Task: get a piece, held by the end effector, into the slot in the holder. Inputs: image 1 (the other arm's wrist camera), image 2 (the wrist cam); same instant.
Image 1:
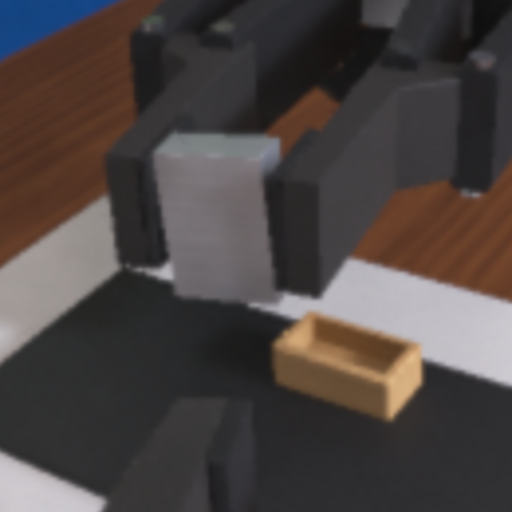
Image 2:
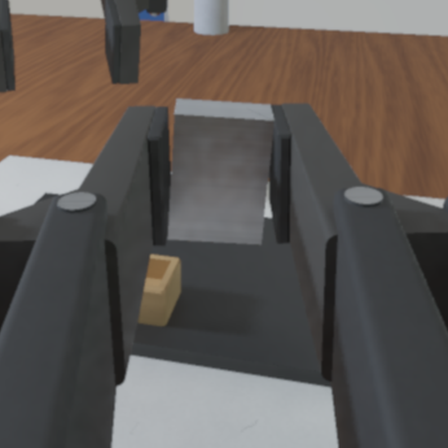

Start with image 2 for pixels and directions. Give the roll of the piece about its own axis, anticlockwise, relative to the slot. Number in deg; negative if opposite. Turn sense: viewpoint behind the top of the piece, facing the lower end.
12
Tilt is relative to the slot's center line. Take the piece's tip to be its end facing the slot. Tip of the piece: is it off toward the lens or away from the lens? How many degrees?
Away from the lens, 2°
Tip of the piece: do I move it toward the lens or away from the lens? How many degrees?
Toward the lens, 2°
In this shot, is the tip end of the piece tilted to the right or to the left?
It's tilted to the left.
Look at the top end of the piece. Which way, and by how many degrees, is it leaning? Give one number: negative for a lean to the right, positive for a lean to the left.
-3°
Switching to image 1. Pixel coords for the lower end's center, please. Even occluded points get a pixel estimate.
[235, 288]
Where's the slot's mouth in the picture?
[346, 344]
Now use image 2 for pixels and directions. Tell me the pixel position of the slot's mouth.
[120, 267]
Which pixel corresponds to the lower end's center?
[214, 231]
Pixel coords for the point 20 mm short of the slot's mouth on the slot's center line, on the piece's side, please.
[116, 177]
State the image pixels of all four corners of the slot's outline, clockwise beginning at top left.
[85, 249], [171, 260], [158, 286], [67, 273]
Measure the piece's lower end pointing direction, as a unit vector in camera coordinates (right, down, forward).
[-0.07, 0.95, 0.30]
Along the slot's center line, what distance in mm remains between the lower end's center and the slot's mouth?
8.1 mm
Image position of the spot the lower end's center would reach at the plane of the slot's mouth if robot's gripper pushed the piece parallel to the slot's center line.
[214, 266]
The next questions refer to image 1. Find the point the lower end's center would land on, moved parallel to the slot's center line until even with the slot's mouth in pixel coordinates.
[239, 328]
